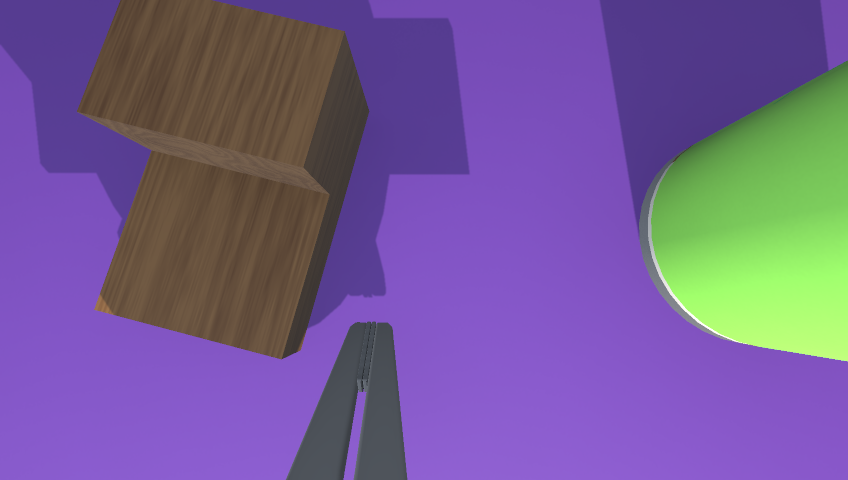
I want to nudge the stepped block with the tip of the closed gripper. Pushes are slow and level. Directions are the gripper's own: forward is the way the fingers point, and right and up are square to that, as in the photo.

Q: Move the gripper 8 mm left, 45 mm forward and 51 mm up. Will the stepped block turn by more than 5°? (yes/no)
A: yes

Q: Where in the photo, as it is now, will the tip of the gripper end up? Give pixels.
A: [351, 103]

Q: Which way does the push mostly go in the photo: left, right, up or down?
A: up
